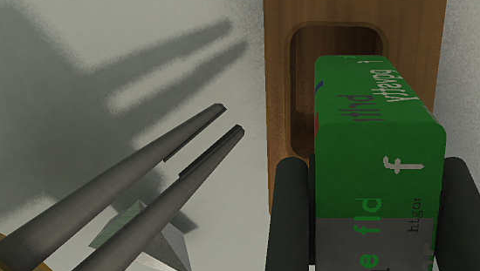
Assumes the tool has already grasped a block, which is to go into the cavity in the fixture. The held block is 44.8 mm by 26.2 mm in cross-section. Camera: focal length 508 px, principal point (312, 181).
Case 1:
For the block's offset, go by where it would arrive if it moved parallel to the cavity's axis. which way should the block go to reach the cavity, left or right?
left
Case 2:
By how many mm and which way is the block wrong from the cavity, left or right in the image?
6 mm right
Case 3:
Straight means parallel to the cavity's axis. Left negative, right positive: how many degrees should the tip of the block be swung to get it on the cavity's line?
2°
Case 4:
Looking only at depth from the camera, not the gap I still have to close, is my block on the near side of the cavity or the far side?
It's on the far side.
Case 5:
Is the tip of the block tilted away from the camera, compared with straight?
Yes
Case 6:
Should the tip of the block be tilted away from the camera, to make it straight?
No
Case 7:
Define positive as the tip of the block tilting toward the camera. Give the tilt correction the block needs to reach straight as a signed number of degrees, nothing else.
3
